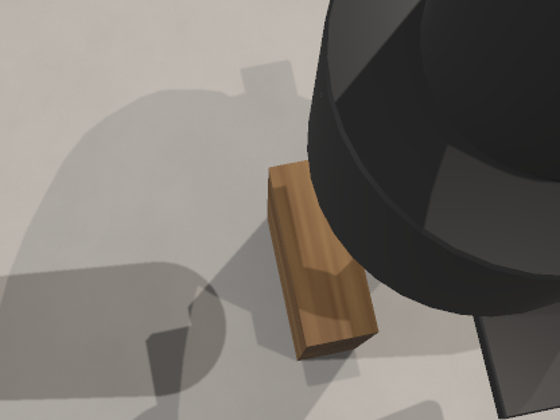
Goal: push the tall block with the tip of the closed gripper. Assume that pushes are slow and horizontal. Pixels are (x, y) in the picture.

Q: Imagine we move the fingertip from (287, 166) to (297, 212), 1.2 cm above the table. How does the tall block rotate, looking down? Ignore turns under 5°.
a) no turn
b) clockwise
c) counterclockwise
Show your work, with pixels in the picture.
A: In the picture, it goes mostly down.
The center of mass is at (315, 267). Projected to the push's height, it's at (311, 278).
The push's line passes through the center of mass.
Pushing down, through the center of mass, slides it with almost no turn.
Answer: a
